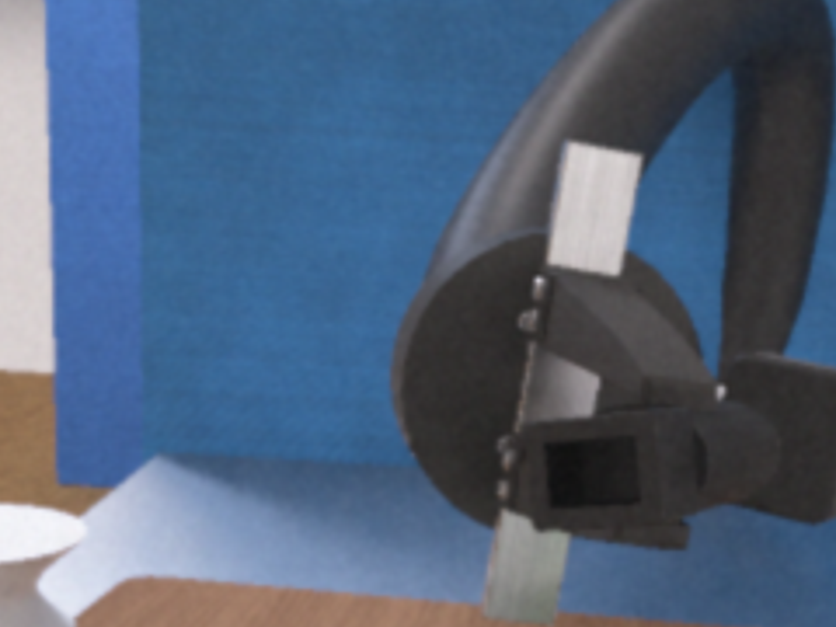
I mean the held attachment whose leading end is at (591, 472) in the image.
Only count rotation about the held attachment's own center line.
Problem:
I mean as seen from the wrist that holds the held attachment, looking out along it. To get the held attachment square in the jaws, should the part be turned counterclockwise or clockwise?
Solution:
counterclockwise
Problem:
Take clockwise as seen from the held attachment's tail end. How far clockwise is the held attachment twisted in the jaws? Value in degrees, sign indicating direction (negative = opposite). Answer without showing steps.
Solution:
17
